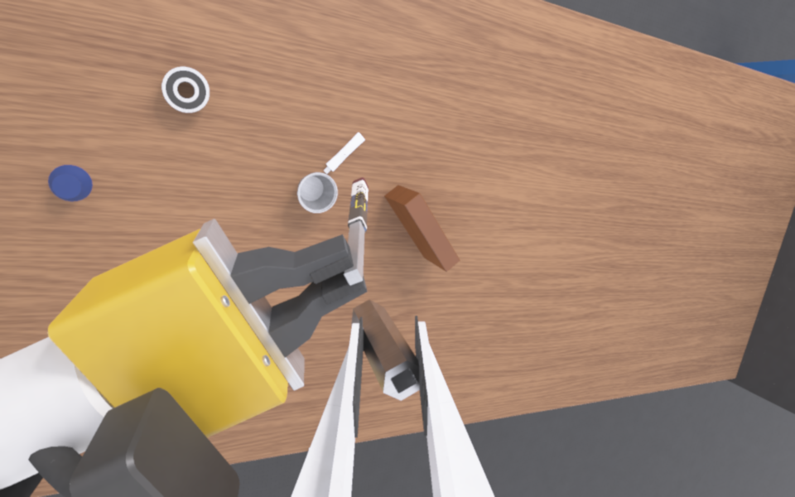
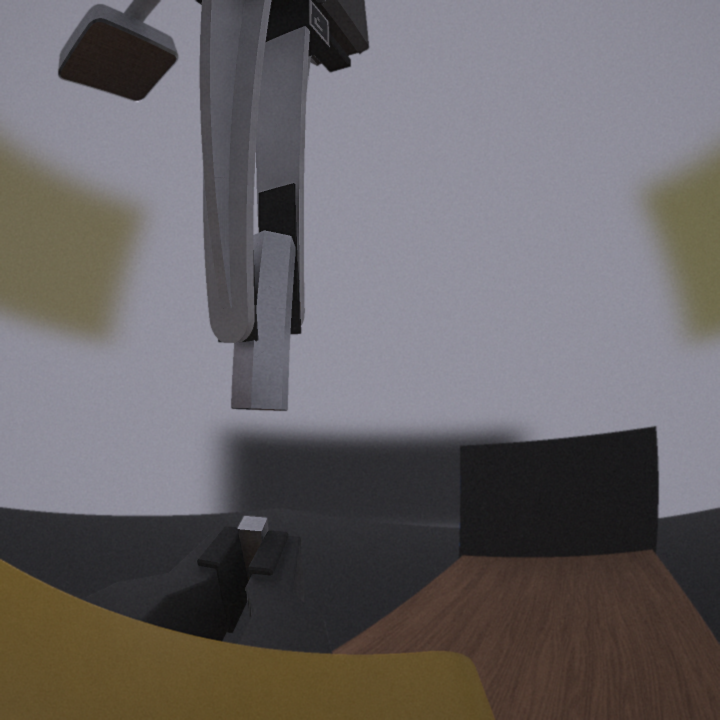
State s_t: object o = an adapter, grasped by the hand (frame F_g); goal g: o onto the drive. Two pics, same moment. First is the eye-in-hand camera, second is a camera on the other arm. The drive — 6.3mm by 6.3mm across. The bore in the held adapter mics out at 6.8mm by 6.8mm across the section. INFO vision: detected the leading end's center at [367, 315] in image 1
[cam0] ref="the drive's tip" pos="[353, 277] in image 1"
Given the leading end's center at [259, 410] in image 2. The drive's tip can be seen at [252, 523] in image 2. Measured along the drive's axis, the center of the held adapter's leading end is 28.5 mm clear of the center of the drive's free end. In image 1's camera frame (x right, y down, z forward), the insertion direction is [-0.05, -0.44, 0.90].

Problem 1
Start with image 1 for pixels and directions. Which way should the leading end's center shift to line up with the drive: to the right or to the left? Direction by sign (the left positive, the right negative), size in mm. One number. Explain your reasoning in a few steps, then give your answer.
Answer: Leading end at [367, 315], drive at [353, 277]
Gap along the axis ≈ 28.5 mm
Pushed straight on, it lands at [368, 278]
Its miss has a component of 14.7 px to the right
Scale that way ≈ 2.29 px/mm
Offset = 14.7 / 2.29 = 6.4 mm
Answer: 6.4
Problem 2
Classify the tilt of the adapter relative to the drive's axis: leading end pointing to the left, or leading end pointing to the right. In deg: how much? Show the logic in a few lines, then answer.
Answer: Leading end at [367, 315]
30 mm back along its center line: [390, 357]
If it were straight, that would be at [366, 368]
The difference has a component of 23.8 px to the right
At about 3.05 px/mm, that's 23.8 / 3.05 = 7.8 mm
Its tail end leans asin(7.8 / 30) = 15° that way, so its leading end points to the left
Answer: 15° left
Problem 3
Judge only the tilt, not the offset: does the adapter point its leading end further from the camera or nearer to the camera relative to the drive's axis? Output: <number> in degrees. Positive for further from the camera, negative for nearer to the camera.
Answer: 7
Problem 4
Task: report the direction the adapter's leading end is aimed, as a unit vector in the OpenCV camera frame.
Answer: [-0.31, -0.33, 0.89]
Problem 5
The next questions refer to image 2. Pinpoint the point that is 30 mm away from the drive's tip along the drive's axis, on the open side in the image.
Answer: [239, 410]
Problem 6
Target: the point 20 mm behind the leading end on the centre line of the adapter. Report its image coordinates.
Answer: [263, 327]
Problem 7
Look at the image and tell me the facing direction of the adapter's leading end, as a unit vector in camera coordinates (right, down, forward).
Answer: [-0.01, 0.99, -0.15]
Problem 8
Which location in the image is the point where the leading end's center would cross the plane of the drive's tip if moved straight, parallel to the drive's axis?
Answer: [269, 512]
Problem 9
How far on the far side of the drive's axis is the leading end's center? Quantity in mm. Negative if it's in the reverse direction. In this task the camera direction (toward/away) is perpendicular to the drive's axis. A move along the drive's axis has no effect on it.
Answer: 4.3
